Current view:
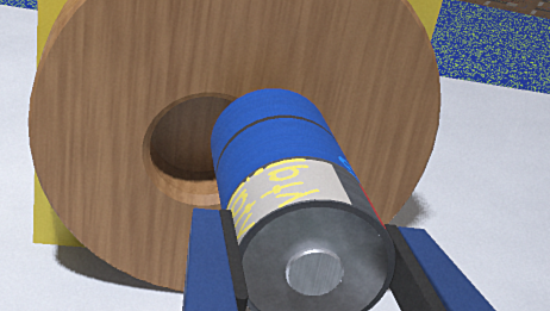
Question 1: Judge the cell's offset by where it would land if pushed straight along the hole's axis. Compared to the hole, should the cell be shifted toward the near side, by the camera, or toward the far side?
Toward the far side, 4.7 mm.
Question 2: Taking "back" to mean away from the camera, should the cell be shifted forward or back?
back
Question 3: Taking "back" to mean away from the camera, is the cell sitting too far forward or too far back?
too far forward
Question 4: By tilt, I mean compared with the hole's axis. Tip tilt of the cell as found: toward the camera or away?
As found, the tip is tilted 2.9° away from the camera.
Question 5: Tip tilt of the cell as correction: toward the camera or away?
As correction, the tip should be tilted 2.9° toward the camera.
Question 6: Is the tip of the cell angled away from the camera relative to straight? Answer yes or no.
yes
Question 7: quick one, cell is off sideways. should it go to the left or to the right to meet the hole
to the left
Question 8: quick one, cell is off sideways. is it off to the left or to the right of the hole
to the right
